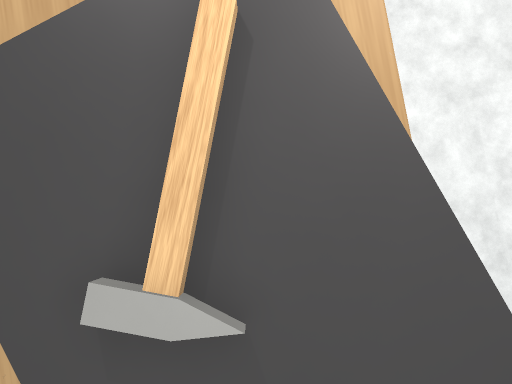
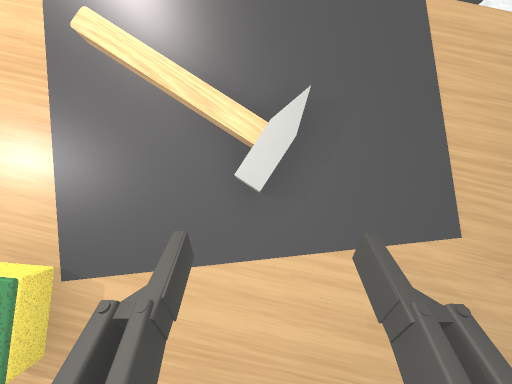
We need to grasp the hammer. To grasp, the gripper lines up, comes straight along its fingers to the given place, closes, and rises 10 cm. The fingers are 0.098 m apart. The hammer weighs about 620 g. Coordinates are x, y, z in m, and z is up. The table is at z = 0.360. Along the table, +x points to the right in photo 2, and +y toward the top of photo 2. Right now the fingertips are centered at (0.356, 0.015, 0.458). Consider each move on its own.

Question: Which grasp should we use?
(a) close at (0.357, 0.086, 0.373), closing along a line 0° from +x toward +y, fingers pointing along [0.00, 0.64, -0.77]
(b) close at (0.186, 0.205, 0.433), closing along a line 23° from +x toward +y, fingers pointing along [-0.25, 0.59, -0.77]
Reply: (a)

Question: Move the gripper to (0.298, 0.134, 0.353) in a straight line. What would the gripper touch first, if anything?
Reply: The hammer

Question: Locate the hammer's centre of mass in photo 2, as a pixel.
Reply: (259, 139)

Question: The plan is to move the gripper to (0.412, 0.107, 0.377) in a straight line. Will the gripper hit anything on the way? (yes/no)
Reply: yes

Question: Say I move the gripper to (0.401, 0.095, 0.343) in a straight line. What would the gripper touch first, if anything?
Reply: The hammer
